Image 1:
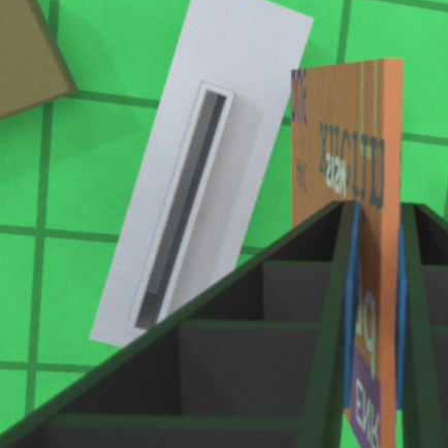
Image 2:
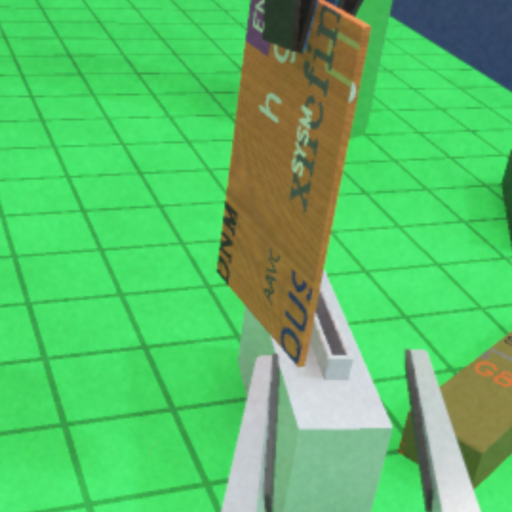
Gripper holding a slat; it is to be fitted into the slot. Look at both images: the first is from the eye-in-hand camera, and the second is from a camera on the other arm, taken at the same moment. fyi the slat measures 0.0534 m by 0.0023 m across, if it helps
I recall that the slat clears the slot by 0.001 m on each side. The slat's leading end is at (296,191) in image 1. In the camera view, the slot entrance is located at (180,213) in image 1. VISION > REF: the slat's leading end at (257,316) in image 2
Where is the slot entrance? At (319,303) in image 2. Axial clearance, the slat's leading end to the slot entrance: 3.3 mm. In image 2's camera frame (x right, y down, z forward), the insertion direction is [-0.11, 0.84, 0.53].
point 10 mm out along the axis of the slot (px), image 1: (180,220)
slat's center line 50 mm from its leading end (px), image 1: (332,225)
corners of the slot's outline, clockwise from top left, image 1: (207,90), (226,96), (154,332), (134,327)
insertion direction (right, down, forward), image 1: [-0.26, -0.20, 0.94]
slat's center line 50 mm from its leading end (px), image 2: (281,162)
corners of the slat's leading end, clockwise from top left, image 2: (216,272), (222,271), (304,366), (297,368)
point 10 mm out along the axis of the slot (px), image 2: (324,276)
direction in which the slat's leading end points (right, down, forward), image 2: [-0.12, 0.84, 0.53]
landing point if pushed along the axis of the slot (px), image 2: (256,325)
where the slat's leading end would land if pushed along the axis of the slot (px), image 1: (294,189)

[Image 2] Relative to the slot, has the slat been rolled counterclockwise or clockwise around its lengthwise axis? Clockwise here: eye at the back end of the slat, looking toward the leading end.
counterclockwise

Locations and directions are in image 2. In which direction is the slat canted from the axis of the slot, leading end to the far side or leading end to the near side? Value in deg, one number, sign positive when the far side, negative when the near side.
0

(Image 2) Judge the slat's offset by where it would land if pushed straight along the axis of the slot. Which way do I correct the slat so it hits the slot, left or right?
right

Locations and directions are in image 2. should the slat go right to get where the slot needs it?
yes

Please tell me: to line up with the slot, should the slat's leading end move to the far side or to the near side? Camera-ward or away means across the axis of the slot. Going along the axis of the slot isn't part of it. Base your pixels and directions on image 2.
far side

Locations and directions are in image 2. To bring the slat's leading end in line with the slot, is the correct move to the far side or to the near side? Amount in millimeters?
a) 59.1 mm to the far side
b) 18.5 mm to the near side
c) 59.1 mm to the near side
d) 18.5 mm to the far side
d

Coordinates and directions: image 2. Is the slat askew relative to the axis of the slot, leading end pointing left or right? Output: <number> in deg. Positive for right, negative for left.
-1

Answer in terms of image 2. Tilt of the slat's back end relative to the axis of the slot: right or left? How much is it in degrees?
right, 1 deg
